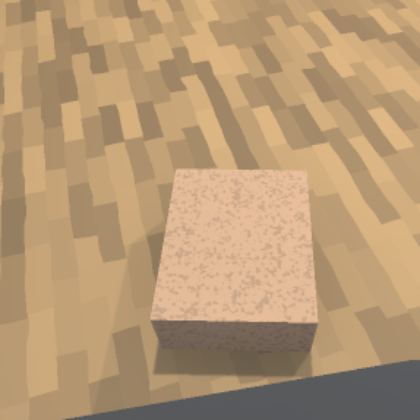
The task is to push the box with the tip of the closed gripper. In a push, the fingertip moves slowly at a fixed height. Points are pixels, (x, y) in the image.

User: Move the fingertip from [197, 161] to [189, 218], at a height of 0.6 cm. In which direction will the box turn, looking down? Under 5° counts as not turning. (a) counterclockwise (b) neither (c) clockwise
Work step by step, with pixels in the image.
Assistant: In the image, it goes mostly down.
The center of mass is at [238, 254]. Projected to the push's height, it's at [239, 262].
The push's line passes left of the center of mass.
Pushing down, left of the center of mass, turns it counterclockwise.
Answer: a
